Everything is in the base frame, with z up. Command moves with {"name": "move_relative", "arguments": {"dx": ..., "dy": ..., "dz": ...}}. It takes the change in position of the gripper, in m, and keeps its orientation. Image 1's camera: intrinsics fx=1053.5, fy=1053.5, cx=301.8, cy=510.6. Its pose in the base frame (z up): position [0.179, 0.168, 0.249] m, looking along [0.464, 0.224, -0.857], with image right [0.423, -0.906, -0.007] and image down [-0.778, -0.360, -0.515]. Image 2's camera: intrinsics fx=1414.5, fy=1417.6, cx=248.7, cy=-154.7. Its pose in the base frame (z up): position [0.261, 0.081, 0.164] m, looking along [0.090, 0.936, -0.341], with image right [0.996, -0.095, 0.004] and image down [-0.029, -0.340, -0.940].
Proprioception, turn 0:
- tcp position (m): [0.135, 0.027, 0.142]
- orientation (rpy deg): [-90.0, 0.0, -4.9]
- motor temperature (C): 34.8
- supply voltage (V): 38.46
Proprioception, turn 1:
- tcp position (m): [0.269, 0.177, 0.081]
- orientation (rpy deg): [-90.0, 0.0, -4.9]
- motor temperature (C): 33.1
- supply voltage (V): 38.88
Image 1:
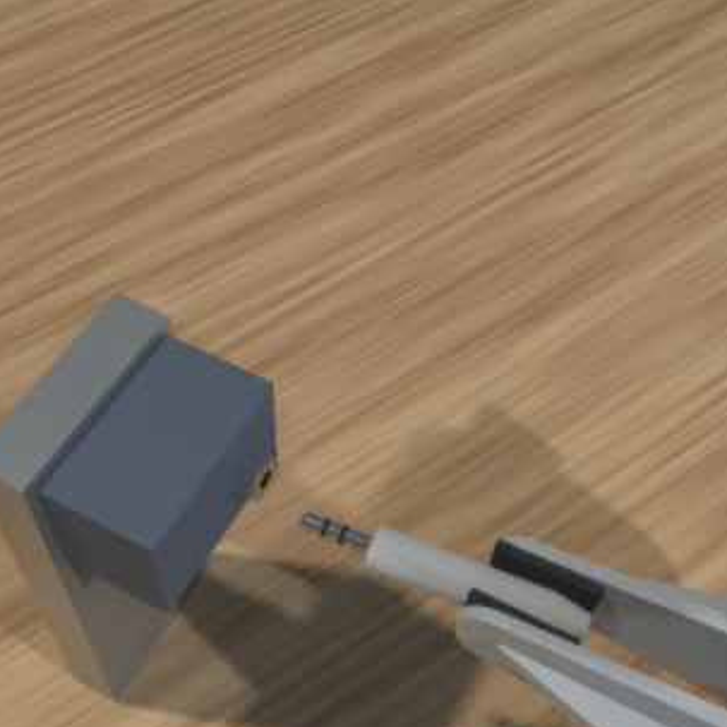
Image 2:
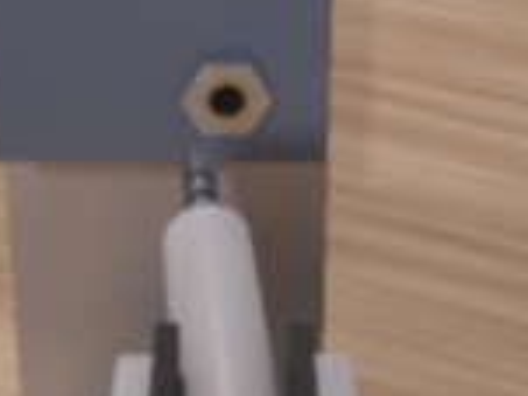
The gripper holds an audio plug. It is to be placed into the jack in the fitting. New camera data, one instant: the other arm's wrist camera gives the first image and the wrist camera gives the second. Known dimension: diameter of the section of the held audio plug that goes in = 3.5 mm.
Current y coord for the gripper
0.177 m

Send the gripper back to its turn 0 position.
{"name": "move_relative", "arguments": {"dx": -0.134, "dy": -0.150, "dz": 0.061}}

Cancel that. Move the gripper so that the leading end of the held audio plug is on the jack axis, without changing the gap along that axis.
{"name": "move_relative", "arguments": {"dx": 0.003, "dy": 0.000, "dz": 0.002}}
